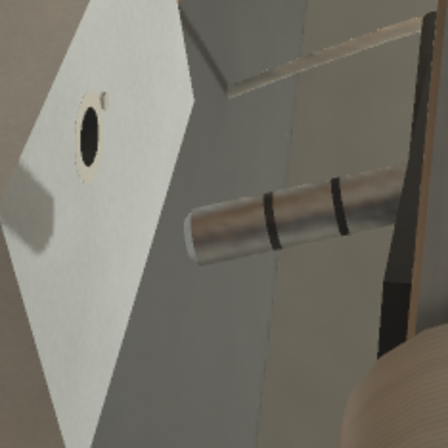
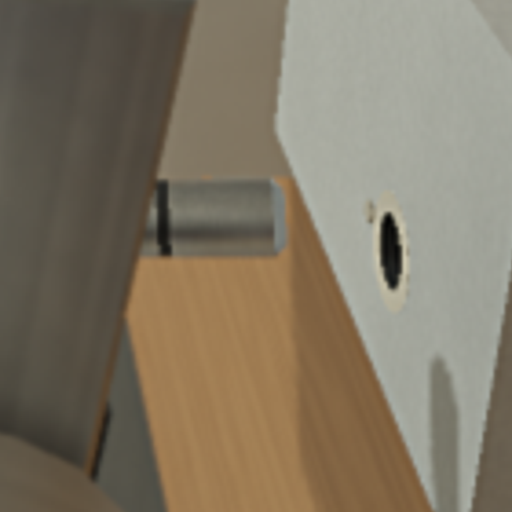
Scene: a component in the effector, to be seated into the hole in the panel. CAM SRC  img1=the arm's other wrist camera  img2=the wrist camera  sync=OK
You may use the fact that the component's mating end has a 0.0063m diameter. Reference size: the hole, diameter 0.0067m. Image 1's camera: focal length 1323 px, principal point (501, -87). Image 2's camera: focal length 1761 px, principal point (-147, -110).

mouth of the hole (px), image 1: (89, 136)
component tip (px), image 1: (188, 239)
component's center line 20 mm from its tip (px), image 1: (367, 200)
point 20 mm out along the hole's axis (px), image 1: (268, 135)
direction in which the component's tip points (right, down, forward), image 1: [-0.98, 0.20, -0.08]
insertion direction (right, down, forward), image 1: [-1.00, 0.01, 0.00]
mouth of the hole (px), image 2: (390, 251)
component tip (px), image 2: (285, 217)
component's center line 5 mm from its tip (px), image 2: (221, 218)
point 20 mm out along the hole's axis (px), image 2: (157, 252)
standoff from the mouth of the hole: 11.5 mm
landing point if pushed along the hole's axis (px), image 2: (428, 216)
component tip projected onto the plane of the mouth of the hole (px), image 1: (85, 240)
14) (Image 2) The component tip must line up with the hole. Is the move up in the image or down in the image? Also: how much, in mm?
down, 2.8 mm
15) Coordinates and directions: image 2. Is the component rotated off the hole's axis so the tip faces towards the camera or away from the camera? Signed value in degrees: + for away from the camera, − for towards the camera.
-12
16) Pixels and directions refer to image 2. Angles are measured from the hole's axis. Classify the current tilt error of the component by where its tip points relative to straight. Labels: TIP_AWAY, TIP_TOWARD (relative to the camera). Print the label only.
TIP_TOWARD
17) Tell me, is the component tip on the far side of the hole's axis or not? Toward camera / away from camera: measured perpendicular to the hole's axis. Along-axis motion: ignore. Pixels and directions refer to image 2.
no
